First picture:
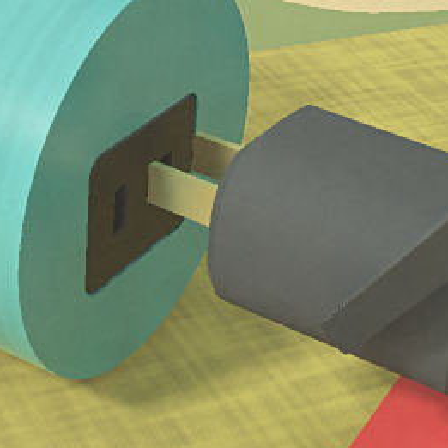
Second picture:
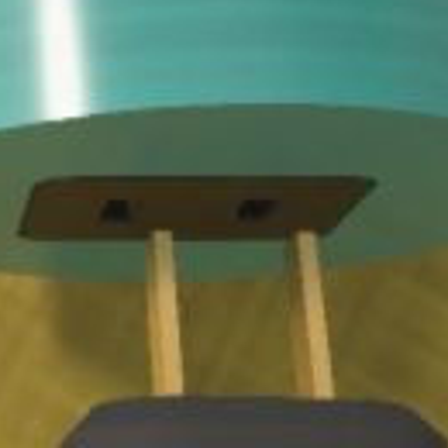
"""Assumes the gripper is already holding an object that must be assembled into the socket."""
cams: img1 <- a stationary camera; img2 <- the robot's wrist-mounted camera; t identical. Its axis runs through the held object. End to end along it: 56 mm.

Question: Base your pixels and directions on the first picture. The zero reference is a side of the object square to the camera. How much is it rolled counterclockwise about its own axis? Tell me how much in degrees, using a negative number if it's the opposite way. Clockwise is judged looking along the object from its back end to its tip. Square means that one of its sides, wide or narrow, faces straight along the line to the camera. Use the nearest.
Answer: 32

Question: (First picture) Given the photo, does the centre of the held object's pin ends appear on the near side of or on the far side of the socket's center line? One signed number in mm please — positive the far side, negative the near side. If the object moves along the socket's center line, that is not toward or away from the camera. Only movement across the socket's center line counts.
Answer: -1.0

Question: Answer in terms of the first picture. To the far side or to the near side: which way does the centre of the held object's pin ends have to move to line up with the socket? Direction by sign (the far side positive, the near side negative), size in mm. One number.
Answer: 1.0
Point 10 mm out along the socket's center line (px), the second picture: [199, 323]
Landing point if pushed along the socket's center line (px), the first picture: [152, 157]
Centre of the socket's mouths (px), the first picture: [142, 193]
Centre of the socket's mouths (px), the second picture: [188, 210]
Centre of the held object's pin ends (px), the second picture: [227, 235]
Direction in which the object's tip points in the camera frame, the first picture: [-0.84, -0.39, 0.38]
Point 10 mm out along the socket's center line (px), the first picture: [197, 214]

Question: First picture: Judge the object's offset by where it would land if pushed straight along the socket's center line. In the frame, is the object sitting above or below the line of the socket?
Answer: Above

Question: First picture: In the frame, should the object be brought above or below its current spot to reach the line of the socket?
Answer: Below
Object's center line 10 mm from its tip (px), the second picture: [238, 354]
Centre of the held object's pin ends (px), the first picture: [171, 165]
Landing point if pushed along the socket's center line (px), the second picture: [222, 196]

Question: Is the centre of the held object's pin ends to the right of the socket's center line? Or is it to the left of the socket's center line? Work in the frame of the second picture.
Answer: Right

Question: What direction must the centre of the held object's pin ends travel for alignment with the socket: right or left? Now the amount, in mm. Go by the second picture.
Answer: 3.3 mm left

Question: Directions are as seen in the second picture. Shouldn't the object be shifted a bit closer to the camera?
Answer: No
